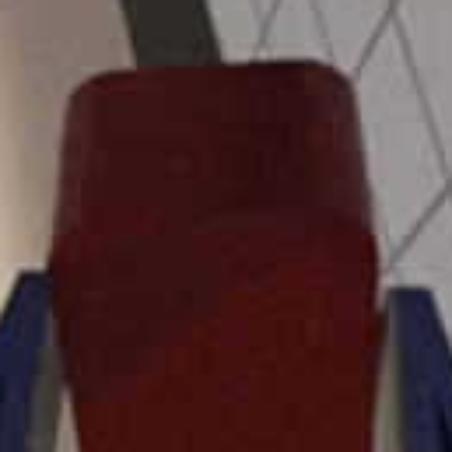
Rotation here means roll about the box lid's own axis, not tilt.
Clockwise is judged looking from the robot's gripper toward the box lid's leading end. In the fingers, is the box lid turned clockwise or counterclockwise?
counterclockwise

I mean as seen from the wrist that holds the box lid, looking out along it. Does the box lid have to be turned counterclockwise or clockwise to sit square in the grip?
clockwise

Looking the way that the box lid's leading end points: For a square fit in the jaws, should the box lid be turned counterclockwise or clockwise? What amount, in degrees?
clockwise, 5°
